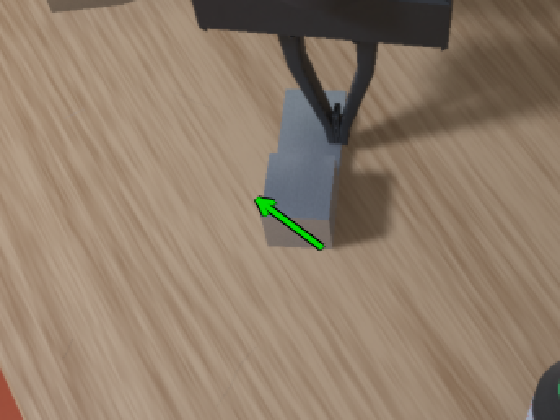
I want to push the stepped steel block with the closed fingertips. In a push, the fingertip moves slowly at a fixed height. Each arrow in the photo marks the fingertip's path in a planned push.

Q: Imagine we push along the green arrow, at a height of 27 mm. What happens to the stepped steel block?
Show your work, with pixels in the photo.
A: The push goes from (320, 246) to (258, 200).
In the photo, it goes mostly left.
The center of mass is at (304, 182). Projected to the push's height, it's at (302, 171).
The push's line passes below the center of mass.
Pushing left, below the center of mass, turns it clockwise.
Answer: It slides, and turns clockwise by about 20° (seen from above).
